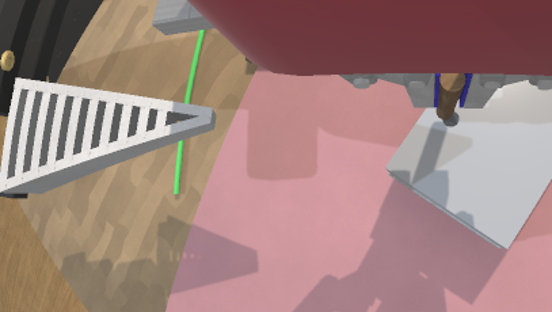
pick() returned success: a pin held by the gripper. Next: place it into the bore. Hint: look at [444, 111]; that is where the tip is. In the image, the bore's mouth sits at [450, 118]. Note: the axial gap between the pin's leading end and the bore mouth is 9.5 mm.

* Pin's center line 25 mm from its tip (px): [447, 101]
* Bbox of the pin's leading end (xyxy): [436, 103, 453, 119]
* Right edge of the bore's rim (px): [459, 118]
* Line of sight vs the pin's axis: 9 degrees
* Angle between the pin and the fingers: 7 degrees
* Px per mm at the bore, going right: 2.2
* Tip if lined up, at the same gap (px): [451, 113]
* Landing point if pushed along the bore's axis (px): [443, 116]
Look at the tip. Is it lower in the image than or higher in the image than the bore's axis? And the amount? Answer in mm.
Higher, 0.9 mm
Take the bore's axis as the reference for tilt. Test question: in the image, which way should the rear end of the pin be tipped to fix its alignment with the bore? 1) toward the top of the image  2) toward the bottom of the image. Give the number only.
1
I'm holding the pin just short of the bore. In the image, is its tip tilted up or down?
Up
